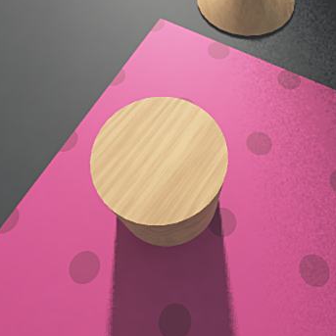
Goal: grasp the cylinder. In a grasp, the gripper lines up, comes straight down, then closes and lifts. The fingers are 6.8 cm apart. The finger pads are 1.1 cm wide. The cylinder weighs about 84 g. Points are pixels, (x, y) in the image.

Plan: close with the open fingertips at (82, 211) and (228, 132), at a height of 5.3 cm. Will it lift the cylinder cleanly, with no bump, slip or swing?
Yes
